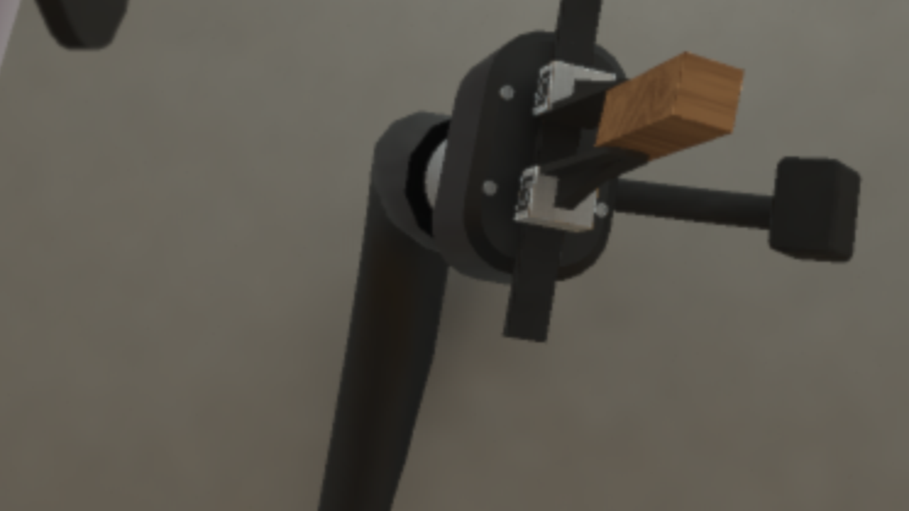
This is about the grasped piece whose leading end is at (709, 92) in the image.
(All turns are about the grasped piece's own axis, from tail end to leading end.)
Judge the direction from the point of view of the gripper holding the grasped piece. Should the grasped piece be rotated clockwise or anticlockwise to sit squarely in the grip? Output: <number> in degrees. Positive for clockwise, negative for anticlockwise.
+4
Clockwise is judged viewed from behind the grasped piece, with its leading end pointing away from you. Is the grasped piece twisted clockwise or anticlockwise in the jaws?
Anticlockwise
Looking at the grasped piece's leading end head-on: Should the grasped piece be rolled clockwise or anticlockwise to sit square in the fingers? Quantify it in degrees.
Anticlockwise, 4 degrees
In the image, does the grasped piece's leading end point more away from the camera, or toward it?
Toward
